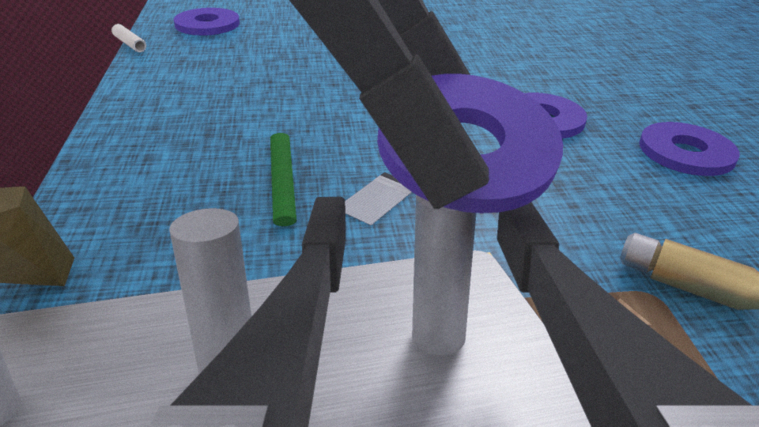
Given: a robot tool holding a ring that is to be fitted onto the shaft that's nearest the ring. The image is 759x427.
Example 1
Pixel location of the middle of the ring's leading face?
(467, 145)
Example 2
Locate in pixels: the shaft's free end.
(446, 196)
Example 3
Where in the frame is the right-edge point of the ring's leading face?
(556, 158)
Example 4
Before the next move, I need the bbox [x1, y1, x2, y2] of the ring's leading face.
[377, 88, 556, 213]
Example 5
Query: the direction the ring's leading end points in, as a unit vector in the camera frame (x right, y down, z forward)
[-0.08, 0.65, 0.76]
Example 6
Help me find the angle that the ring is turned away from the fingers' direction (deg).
45.3 degrees
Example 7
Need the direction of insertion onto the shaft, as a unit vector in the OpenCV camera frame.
[0.00, 0.88, 0.48]
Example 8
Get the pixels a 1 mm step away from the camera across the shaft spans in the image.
1.5
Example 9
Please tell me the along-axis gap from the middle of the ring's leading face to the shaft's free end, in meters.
0.0179 m
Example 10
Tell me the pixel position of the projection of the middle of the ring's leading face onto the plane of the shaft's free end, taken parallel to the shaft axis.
(463, 200)
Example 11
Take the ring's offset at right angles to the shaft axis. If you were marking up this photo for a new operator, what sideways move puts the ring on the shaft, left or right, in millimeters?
Left, 5.0 mm
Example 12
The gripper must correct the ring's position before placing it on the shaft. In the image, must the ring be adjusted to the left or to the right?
To the left
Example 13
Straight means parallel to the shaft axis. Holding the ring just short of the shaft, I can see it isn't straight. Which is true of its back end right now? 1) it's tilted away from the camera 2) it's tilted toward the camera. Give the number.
2
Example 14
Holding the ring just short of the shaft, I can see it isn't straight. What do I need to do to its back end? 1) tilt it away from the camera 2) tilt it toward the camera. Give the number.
1
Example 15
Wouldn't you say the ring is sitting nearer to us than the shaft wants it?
Yes
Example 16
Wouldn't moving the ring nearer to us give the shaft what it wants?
No
